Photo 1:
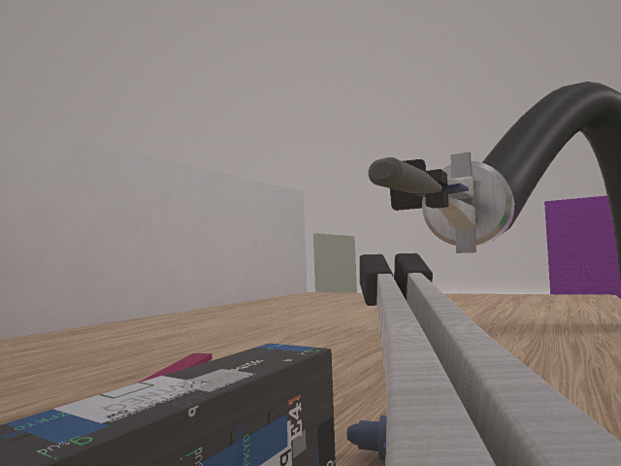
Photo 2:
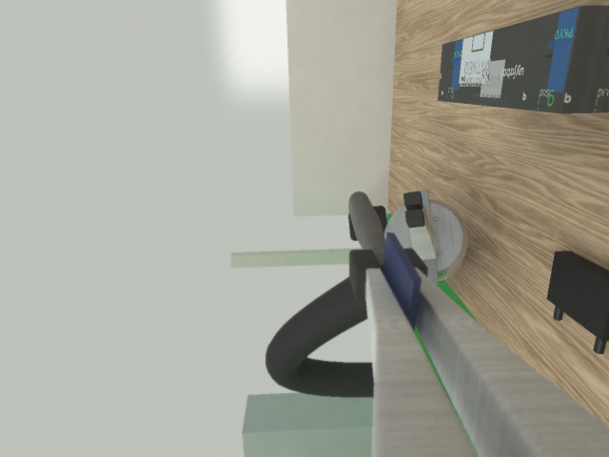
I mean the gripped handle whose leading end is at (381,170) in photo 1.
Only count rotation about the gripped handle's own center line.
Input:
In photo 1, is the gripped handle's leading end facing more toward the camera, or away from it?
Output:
Toward

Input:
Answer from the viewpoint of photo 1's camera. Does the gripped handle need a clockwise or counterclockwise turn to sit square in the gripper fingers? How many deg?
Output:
Clockwise, 4 deg

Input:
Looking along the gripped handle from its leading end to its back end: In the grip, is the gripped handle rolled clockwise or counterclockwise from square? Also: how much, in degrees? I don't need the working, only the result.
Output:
Counterclockwise, 4 deg
